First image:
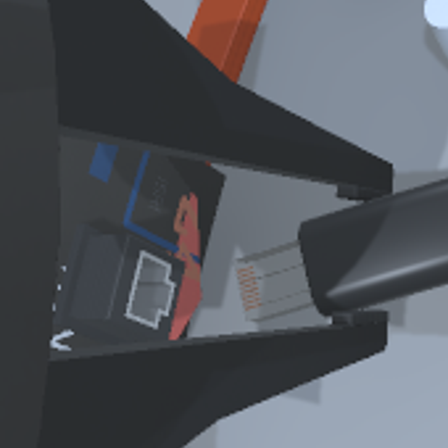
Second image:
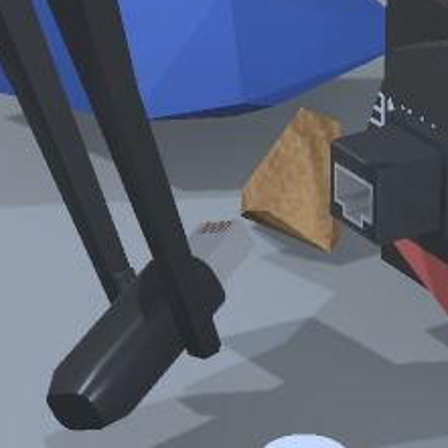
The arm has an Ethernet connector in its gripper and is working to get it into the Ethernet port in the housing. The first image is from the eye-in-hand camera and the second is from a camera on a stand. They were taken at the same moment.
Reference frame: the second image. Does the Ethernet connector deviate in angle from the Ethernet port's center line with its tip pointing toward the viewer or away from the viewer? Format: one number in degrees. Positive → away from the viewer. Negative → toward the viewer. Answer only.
11
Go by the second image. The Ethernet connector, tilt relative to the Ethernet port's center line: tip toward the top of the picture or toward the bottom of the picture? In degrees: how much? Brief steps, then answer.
Tip at [228, 233]
50 mm back along its center line: [89, 395]
If it were straight, that would be at [12, 294]
The difference has a component of 117.0 px toward the bottom of the picture
At about 5.17 px/mm, that's 117.0 / 5.17 = 22.6 mm
Its tail end leans asin(22.6 / 50) = 27° that way, so its tip points toward the top of the picture
Answer: 27° up
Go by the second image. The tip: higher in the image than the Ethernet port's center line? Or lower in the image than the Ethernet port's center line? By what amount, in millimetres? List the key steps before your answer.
Tip at [228, 233], Ethernet port at [353, 193]
Gap along the axis ≈ 30.9 mm
Pushed straight in, it lands at [353, 197]
Its miss has a component of 4.4 px toward the bottom of the picture
Scale that way ≈ 4.79 px/mm
Offset = 4.4 / 4.79 = 0.9 mm
Answer: 0.9 mm lower
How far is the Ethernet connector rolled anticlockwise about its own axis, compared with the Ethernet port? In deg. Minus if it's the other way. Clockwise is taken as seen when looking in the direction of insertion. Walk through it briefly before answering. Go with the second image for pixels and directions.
Across its tip, its midline runs from [218, 216] to [238, 250]
Matched to the Ethernet port, that would run from [223, 216] to [233, 249]
So it's rolled about 19° anticlockwise
Answer: 19
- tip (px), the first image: [245, 292]
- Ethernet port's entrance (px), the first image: [148, 289]
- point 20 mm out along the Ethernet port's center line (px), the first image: [206, 290]
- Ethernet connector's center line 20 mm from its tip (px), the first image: [339, 263]
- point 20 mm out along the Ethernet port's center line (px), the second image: [273, 215]
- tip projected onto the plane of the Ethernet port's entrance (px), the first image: [152, 291]
